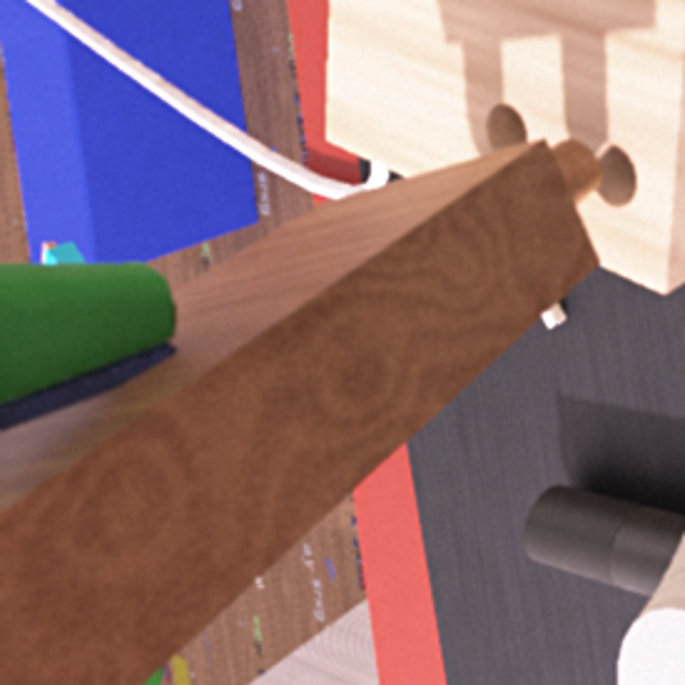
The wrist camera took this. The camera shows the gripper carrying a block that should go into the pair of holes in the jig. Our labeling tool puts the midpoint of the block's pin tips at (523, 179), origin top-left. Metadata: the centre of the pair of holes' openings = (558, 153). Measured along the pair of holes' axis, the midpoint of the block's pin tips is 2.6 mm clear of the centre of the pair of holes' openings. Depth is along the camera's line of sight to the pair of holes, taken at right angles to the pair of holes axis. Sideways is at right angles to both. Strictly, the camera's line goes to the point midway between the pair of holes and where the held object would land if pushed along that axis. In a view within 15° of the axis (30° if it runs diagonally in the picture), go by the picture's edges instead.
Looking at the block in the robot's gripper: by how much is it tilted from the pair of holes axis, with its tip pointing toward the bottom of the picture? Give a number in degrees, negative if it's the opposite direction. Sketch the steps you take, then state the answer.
Tip at (523, 179)
50 mm back along its center line: (160, 443)
If it were straight, that would be at (102, 351)
The difference has a component of 106.8 px toward the bottom of the picture
At about 10.85 px/mm, that's 106.8 / 10.85 = 9.8 mm
Its rear end leans asin(9.8 / 50) = 11° that way, so its tip points toward the top of the picture
=> -11
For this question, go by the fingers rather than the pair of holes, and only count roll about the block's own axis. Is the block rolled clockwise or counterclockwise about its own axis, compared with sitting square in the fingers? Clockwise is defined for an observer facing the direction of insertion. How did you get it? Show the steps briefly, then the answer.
Across its tip, its midline runs from (512, 153) to (535, 205)
Square in the fingers, that would run from (521, 153) to (525, 205)
So it's rolled about 25° counterclockwise
=> Counterclockwise
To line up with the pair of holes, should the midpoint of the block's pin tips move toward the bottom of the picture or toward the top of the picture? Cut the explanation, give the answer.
Up
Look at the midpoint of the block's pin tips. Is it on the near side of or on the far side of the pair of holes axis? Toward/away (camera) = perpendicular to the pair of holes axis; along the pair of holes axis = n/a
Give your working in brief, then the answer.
Tip at (523, 179), pair of holes at (558, 153)
Gap along the axis ≈ 2.6 mm
Pushed straight in, it lands at (538, 173)
Its miss has a component of 25.1 px to the far side
Scale that way ≈ 4.95 px/mm
Offset = 25.1 / 4.95 = 5.1 mm
=> Far side
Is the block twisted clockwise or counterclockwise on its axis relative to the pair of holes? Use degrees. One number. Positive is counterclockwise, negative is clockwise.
27
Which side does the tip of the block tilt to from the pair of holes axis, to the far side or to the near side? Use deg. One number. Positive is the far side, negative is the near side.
4
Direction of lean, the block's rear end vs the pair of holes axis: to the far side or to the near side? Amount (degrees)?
4° to the near side
